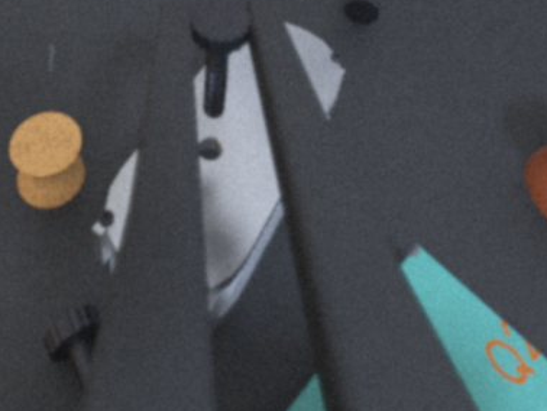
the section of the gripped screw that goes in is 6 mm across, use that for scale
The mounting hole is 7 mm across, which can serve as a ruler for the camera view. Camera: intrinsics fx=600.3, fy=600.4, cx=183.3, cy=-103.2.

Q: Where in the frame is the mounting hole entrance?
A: (209, 148)
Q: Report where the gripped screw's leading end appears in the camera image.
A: (213, 109)
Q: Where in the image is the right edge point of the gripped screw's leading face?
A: (224, 110)
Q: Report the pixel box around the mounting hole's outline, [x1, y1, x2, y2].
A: [197, 137, 221, 159]
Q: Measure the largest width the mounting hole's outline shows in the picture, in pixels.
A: 24 px
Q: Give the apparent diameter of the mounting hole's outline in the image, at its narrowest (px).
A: 22 px
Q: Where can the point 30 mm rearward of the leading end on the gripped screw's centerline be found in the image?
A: (219, 37)
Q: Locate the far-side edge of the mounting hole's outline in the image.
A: (211, 137)
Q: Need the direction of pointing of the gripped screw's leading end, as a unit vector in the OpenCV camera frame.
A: [-0.01, 0.79, 0.61]
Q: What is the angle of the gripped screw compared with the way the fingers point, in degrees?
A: 74.3°
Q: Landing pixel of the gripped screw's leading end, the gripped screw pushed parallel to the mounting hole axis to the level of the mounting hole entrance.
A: (209, 150)
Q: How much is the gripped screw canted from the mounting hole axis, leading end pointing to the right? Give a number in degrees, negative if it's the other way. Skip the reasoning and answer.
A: +0.9
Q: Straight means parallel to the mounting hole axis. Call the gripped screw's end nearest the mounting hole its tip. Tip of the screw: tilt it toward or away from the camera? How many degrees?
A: Toward, 2.5°
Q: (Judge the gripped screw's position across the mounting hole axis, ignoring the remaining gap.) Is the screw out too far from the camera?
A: No
